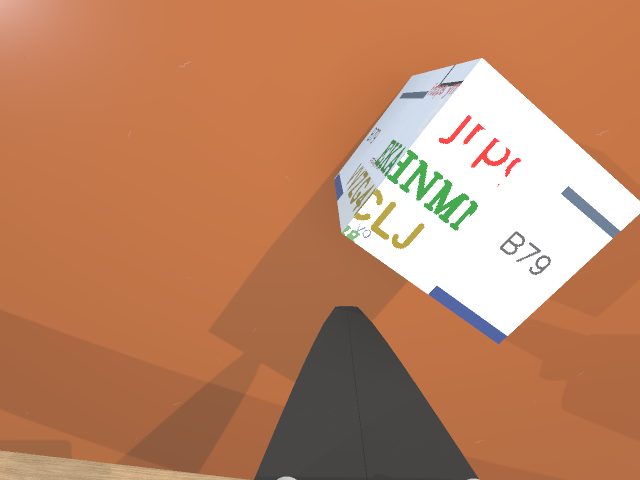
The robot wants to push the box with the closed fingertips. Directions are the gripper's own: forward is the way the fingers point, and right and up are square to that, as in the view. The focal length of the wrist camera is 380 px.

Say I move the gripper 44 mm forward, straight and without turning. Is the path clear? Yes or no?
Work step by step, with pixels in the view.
Path of the gripper's tip: (346, 310) to (341, 269)
Height above the table: 63 mm to 19 mm
Nothing is in the way.
Answer: Yes

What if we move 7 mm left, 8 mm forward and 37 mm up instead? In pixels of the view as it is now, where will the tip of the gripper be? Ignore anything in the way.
(332, 224)

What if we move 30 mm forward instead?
(342, 280)

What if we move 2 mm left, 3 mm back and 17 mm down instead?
(342, 345)

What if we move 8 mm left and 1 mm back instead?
(328, 312)
